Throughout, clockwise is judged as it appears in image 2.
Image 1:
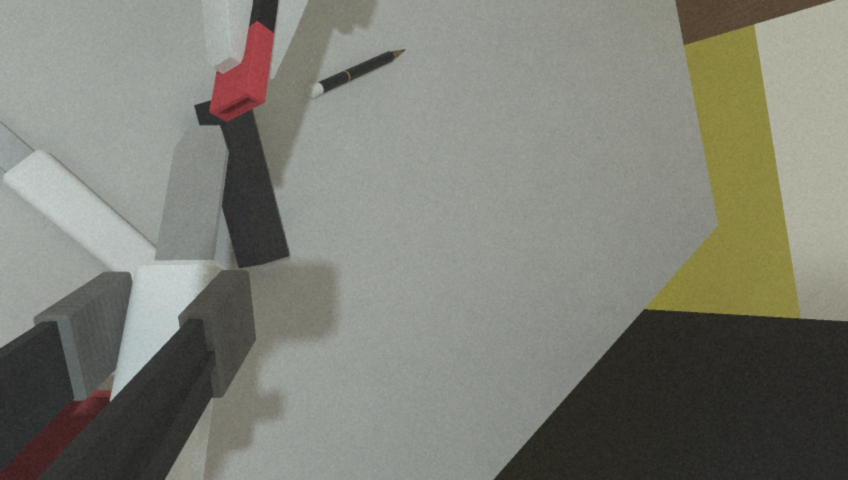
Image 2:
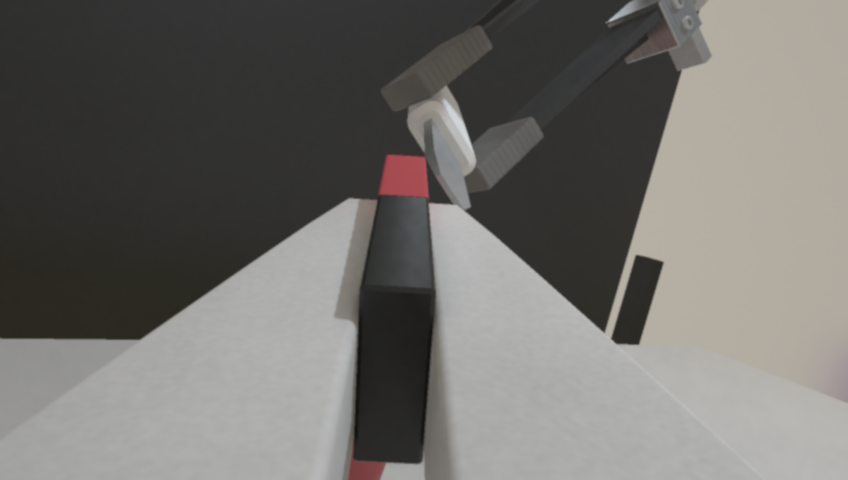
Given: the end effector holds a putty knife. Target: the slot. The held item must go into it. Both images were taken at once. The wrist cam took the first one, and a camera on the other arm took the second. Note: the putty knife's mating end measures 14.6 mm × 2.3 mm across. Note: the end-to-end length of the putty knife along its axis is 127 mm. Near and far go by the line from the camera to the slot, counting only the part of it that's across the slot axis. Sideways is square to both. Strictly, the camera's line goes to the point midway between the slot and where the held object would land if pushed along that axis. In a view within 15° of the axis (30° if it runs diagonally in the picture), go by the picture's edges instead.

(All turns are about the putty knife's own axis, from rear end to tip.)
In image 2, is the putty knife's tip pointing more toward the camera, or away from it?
Toward
